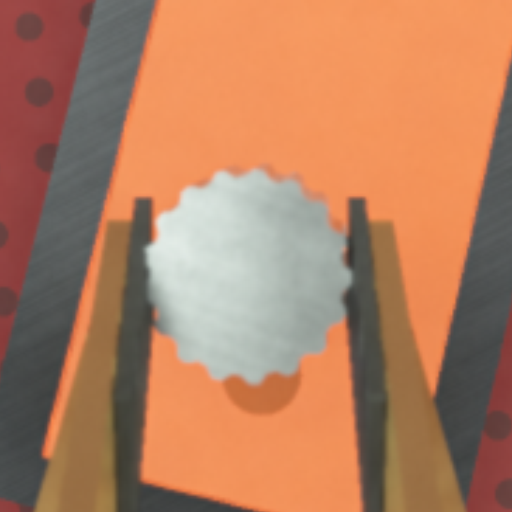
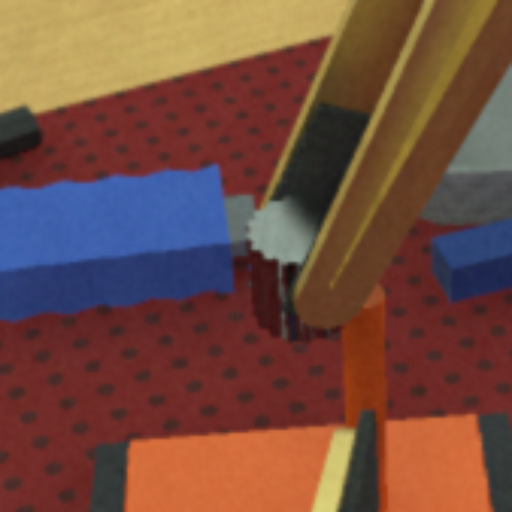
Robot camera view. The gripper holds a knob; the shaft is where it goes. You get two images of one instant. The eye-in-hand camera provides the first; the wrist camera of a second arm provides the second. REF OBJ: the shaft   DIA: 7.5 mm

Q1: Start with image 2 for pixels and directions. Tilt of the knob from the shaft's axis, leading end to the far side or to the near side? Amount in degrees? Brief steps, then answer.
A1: If it were straight, the knob would be seen about 49° from end-on
It's seen about 46° from end-on
Its tail end leans 49 - 46 = 3° to the near side, so its leading end points to the far side
Answer: 3° to the far side
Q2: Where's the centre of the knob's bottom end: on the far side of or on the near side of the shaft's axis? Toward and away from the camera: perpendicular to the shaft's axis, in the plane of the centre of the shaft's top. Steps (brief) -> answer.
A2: Leading end at (304, 307), shaft at (362, 294)
Gap along the axis ≈ 0.6 mm
Pushed straight on, it lands at (304, 309)
Its miss has a component of 12.2 px to the near side
Scale that way ≈ 3.77 px/mm
Offset = 12.2 / 3.77 = 3.2 mm
Answer: Near side
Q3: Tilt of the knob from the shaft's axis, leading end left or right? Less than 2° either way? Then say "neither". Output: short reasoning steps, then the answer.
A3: Leading end at (304, 307)
10 mm back along its center line: (302, 263)
If it were straight, that would be at (302, 261)
The difference has a component of 0.4 px left
At about 5.98 px/mm, that's 0.4 / 5.98 = 0.1 mm
Its tail end leans asin(0.1 / 10) = 1° that way, so its leading end points right
Answer: neither
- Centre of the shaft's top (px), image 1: (261, 374)
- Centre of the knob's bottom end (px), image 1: (256, 258)
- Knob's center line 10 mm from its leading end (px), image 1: (251, 267)
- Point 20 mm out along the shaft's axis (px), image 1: (263, 414)
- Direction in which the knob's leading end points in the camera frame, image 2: [-0.05, 0.80, 0.59]
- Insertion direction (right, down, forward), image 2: [-0.05, 0.83, 0.55]
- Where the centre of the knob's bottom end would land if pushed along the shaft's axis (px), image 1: (256, 257)
